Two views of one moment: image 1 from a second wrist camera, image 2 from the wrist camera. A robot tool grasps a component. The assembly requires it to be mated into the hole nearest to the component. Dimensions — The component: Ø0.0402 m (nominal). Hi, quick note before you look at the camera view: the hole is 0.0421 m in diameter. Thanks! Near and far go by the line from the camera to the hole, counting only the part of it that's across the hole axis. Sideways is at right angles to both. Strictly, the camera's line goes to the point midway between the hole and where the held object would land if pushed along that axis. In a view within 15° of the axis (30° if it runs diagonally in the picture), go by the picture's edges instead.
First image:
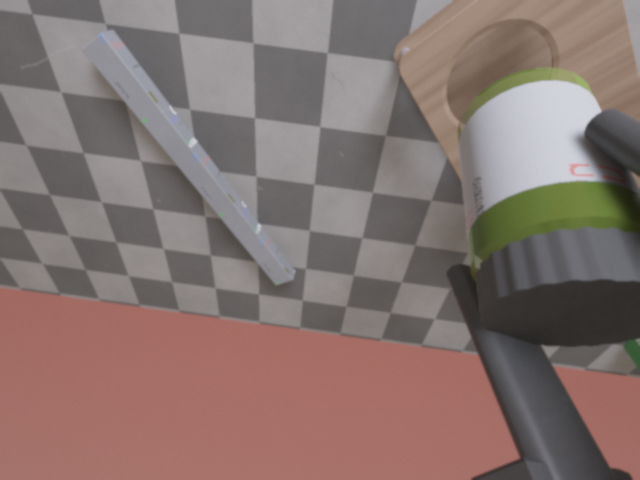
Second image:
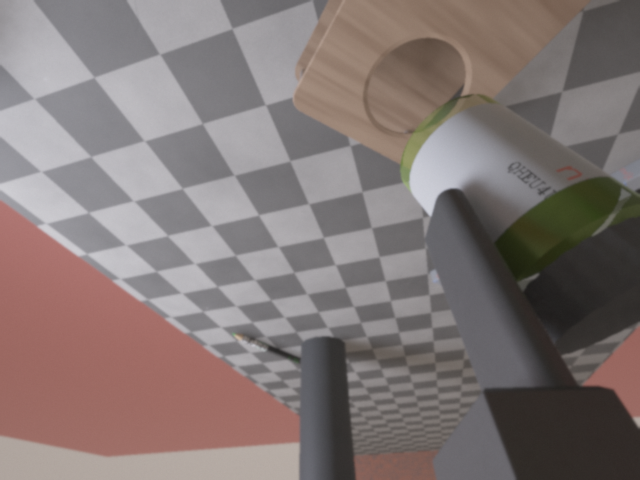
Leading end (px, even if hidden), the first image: x=519, y=121
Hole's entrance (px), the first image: x=498, y=82
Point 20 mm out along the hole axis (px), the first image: x=514, y=96
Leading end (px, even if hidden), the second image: x=448, y=146
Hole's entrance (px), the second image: x=416, y=91
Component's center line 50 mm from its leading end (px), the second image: x=551, y=242
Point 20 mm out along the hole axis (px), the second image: x=426, y=115
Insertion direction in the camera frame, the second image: [-0.02, -0.76, 0.65]
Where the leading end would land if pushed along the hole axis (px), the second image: x=425, y=96
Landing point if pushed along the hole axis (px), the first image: x=487, y=90
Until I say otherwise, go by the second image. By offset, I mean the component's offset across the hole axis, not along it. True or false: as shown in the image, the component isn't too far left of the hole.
True
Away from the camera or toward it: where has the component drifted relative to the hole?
Away from it
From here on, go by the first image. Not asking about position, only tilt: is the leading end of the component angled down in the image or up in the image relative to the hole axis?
Up
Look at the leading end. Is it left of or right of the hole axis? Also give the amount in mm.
Left, 3 mm
